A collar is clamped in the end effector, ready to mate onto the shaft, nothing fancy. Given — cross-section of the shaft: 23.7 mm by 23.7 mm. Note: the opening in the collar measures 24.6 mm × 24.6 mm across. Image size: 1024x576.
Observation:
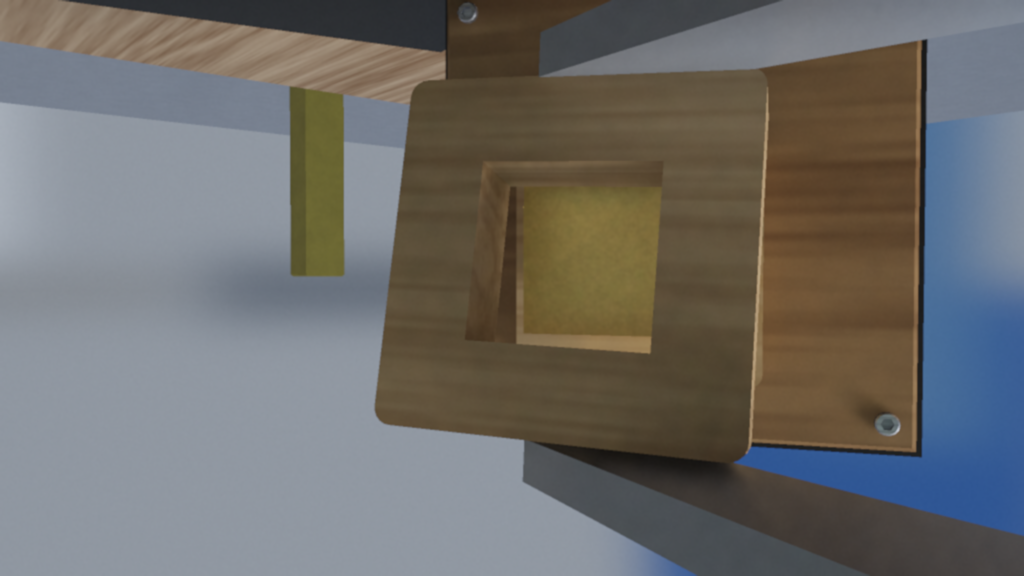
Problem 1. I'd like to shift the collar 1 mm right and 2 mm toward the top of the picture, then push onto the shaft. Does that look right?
No. Swing the collar's tail end 11° toward the bottom of the picture, pivoting on its leading end. Turn it 2° counterclockwise, as seen from its tail end. Then make that move, and push it straight on.
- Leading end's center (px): [582, 269]
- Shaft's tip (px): [598, 257]
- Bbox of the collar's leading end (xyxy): [410, 102, 769, 461]
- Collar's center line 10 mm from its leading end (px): [565, 255]
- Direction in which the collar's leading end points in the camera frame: [0.31, 0.16, 0.94]
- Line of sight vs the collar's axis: 17°

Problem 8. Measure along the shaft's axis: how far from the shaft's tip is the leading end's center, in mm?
Can't tell exactly when looking along the axis: roughly 0 to 11 mm. A look from the side would help.
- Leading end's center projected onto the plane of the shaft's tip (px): [592, 269]
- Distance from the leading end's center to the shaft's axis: 2 mm
